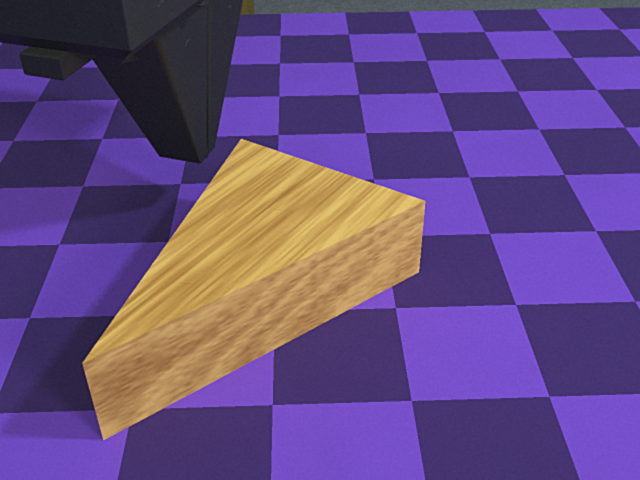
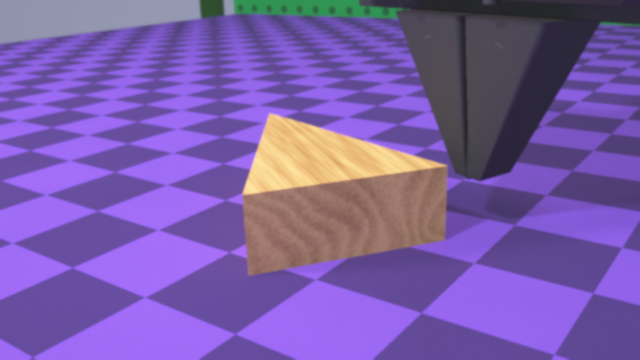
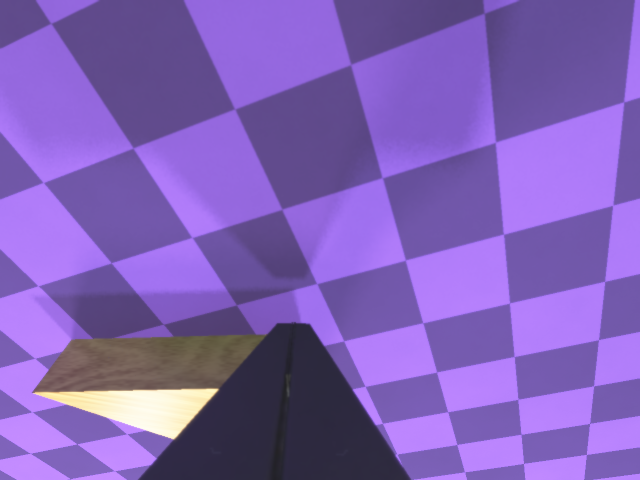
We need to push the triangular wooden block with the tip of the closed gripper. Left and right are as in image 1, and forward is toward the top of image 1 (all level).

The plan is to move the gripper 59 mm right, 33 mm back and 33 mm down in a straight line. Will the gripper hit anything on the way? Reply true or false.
true
